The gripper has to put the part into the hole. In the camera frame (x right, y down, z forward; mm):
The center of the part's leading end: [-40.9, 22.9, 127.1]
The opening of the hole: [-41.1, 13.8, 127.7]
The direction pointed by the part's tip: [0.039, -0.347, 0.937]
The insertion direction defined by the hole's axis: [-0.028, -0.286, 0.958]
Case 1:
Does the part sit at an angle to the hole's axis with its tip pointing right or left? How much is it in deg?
4 degrees right
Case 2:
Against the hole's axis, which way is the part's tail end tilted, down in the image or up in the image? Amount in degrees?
4 degrees down
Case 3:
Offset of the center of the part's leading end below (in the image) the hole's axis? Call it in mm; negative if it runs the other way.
+8.5
